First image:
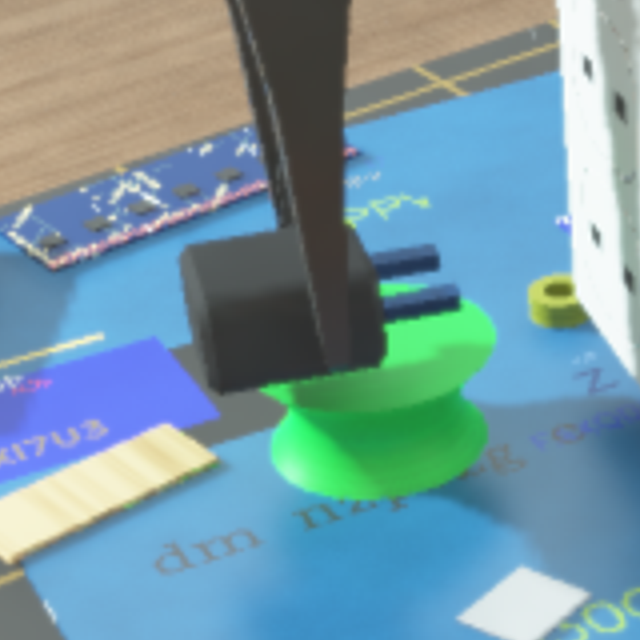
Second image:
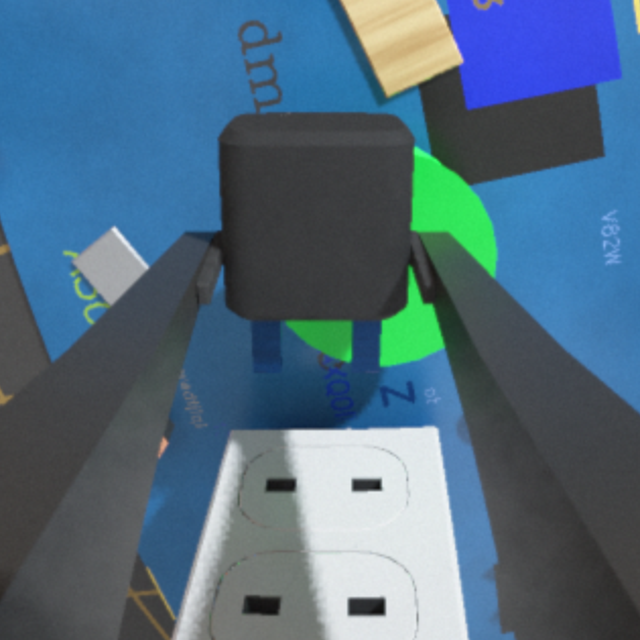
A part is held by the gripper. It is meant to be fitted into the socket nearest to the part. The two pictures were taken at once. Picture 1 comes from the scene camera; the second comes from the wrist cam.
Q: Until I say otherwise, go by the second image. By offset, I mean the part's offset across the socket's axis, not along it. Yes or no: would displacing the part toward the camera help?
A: No
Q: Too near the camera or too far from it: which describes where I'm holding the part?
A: Too near the camera.
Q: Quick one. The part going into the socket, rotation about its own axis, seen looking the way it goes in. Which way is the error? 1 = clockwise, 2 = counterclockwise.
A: 2
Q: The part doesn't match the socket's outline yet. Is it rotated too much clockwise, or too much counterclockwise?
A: It's rotated too much counterclockwise.
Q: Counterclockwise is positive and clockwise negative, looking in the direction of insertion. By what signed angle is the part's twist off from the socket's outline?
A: +3°
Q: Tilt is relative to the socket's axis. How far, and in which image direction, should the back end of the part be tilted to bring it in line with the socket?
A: 3° to the left
